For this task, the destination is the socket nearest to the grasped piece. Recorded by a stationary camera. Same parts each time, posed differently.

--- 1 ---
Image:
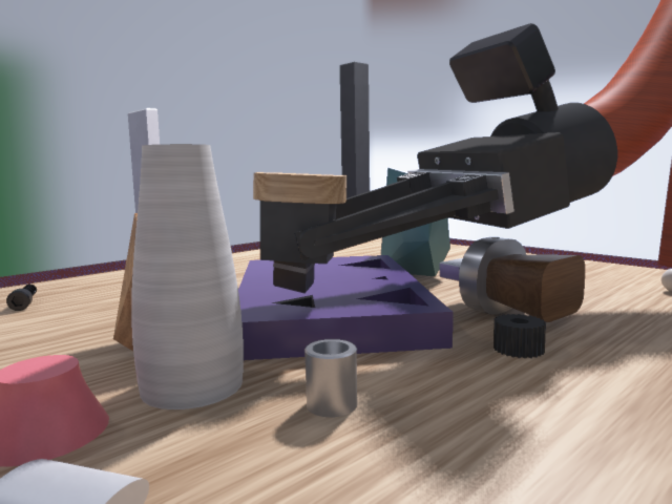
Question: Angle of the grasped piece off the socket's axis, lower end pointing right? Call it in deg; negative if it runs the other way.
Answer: -3

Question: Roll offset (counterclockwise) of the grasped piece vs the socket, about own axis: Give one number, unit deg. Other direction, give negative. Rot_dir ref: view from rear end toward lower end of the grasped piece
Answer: -14

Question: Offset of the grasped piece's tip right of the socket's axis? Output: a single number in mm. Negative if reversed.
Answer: -0.9

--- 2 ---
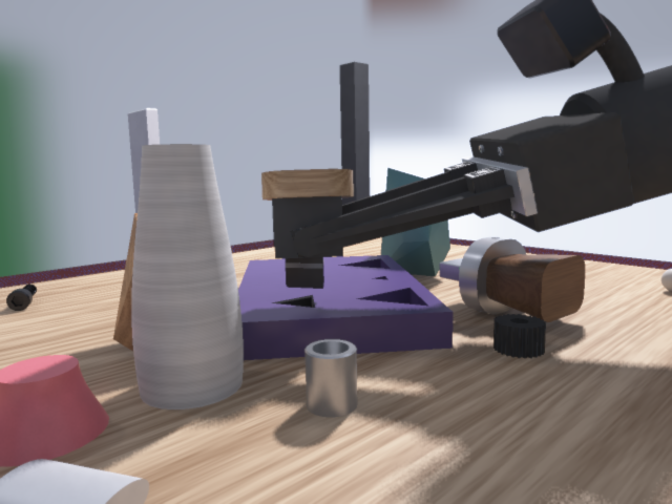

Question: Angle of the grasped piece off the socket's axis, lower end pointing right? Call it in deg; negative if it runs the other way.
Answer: 0

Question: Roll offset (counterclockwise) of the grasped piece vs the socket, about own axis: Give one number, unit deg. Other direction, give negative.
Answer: -5

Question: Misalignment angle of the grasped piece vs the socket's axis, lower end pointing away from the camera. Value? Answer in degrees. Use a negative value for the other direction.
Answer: -6

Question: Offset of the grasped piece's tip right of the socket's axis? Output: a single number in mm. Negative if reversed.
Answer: 7.4

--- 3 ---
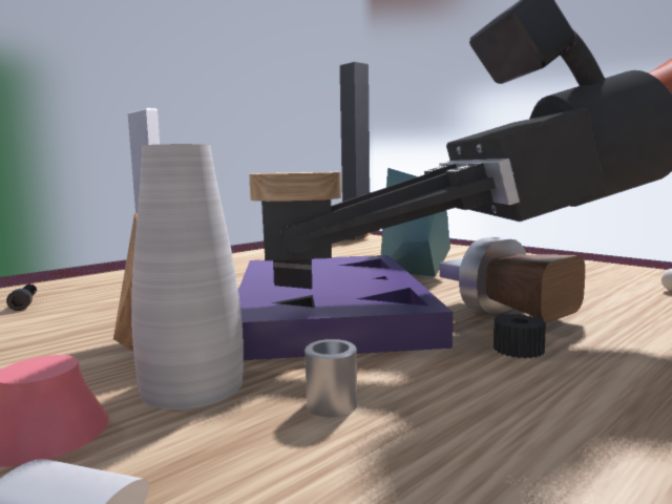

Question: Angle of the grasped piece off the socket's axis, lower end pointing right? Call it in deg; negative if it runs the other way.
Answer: 0

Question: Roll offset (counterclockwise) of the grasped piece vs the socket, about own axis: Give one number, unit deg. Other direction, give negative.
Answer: 0

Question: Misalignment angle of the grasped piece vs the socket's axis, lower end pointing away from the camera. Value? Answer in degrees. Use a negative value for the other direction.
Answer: 0

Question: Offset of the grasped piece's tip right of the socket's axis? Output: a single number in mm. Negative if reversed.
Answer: 0.0

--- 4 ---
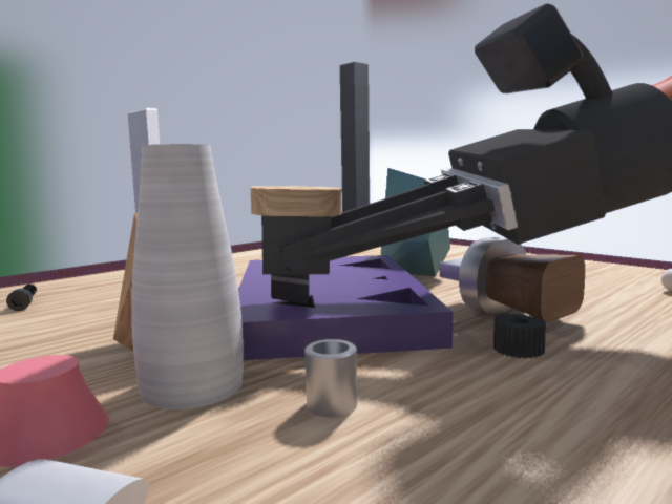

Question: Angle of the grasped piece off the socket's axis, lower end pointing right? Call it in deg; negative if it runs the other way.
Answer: -2

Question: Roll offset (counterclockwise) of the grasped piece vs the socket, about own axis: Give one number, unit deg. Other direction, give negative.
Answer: -1

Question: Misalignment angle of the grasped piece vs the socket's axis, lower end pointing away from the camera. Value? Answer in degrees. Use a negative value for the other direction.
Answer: 0

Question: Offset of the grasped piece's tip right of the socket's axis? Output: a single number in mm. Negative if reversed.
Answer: -2.1

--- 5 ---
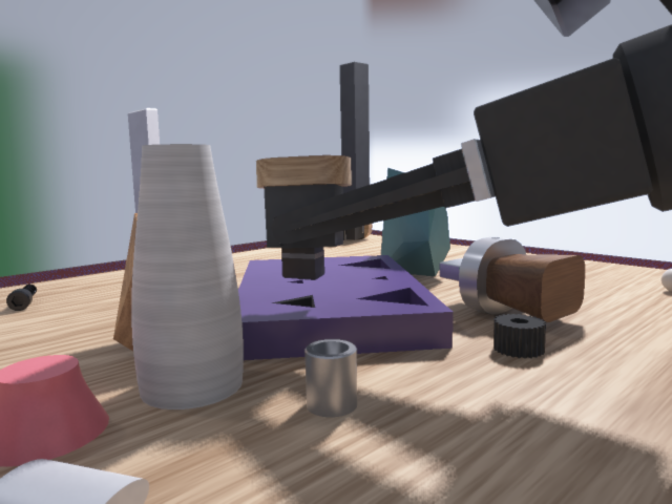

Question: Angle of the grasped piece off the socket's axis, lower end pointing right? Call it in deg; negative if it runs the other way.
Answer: 0

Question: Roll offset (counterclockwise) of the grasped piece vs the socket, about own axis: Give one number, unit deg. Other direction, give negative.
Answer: -16

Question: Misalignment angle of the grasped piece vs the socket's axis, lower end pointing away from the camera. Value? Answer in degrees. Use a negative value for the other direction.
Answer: -6

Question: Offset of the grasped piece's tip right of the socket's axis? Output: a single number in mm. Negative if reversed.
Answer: 5.2

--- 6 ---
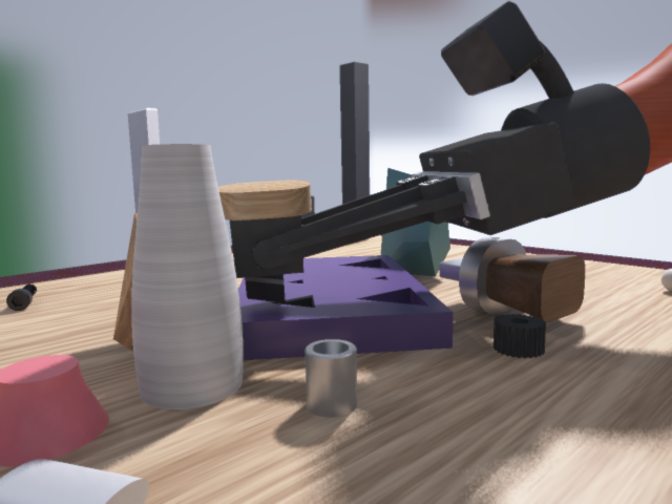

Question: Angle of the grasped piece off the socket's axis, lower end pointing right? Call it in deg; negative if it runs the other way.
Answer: 2

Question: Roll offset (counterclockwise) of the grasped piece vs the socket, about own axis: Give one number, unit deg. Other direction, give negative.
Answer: 2

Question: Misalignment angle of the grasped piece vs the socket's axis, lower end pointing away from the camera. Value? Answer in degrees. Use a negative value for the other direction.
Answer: 6

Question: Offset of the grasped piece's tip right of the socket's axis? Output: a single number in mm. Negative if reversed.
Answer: -16.3

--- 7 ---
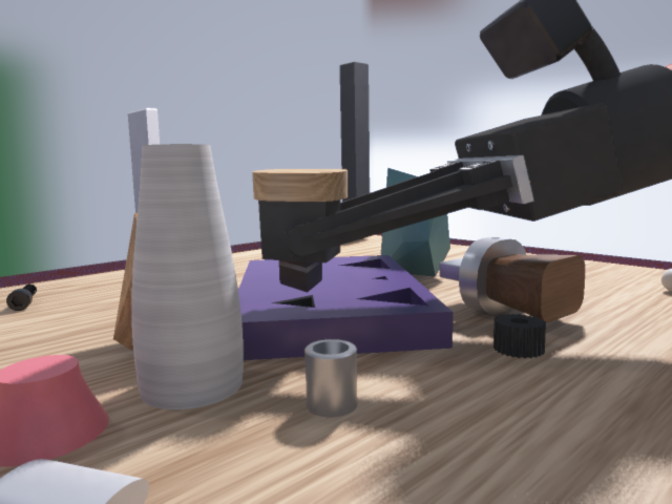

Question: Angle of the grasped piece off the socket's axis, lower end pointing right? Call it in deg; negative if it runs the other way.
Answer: 0

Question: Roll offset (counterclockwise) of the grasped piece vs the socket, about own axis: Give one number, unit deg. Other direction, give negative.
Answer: -23

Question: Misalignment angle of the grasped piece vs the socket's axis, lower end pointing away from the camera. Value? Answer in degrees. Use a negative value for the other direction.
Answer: 3

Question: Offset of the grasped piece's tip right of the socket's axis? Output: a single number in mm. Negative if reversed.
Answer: 2.5
